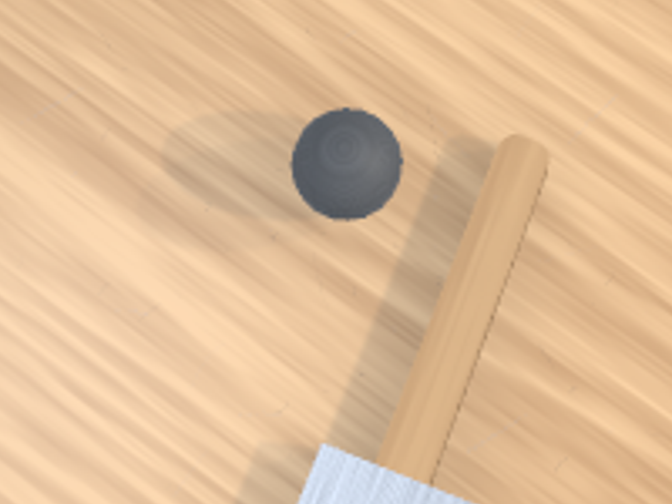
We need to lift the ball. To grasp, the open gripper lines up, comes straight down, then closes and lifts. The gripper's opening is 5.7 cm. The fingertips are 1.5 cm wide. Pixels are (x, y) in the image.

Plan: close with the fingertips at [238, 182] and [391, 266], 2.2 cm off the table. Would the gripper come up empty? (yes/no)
yes
